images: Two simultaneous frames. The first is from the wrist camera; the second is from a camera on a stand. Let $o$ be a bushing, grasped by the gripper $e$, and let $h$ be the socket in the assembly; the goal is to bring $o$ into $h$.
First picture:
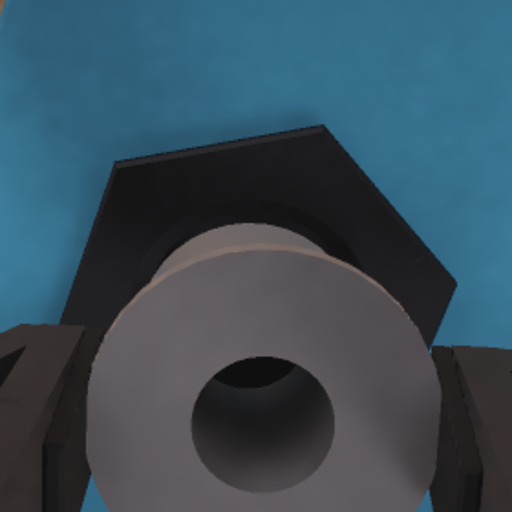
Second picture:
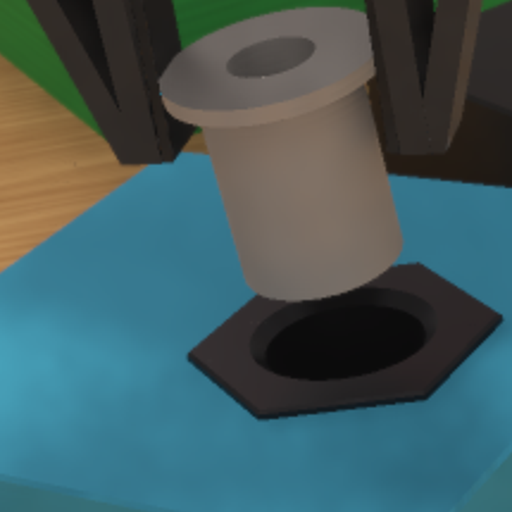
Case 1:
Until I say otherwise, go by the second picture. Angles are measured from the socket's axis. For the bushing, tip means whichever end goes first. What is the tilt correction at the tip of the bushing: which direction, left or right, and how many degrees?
Left, 4.5°
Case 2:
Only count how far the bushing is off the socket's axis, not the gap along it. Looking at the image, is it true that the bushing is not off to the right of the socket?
Yes
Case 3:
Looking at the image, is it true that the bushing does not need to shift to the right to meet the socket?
No
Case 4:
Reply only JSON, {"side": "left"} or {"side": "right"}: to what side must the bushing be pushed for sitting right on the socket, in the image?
{"side": "right"}
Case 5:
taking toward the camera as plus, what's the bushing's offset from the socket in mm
+2.4 mm
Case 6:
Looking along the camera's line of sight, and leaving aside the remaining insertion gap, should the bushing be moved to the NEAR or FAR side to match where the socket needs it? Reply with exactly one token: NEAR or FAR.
FAR
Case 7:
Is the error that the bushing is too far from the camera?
No
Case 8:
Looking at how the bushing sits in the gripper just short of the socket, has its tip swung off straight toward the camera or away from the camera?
Its tip has swung 2.2° away from the camera.
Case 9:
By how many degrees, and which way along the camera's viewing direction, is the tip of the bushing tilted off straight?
2.2° away from the camera
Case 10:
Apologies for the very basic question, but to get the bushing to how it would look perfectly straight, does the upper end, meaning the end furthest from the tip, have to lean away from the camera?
Yes
